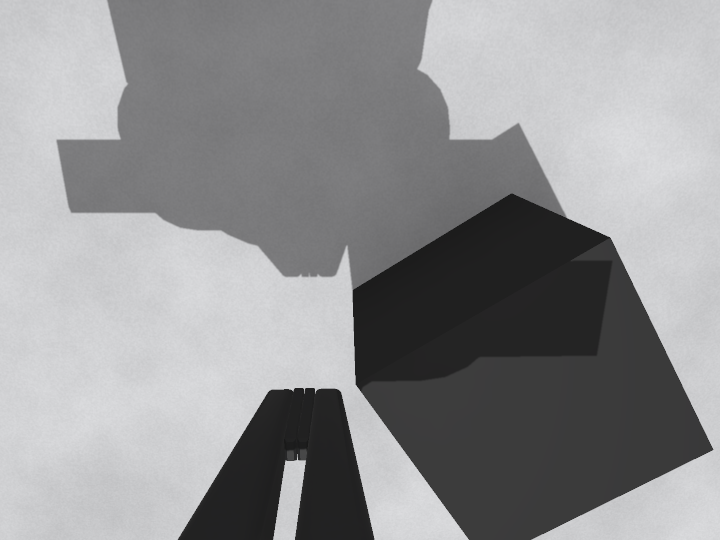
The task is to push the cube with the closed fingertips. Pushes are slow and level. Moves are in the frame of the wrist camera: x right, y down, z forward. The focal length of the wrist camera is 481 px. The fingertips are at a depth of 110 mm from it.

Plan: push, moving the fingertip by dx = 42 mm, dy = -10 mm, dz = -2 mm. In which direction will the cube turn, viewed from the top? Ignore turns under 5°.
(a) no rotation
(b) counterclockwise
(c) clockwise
c

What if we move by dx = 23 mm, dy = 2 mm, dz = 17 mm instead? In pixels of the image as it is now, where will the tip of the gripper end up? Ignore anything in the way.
(399, 388)

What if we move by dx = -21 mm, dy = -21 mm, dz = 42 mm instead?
(254, 296)

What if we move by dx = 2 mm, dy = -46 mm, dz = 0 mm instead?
(311, 195)

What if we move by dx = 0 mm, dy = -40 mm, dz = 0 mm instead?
(304, 223)

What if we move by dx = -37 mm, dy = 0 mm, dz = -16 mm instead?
(108, 418)

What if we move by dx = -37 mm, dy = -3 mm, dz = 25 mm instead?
(182, 364)

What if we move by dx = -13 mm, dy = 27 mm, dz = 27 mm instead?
(271, 468)
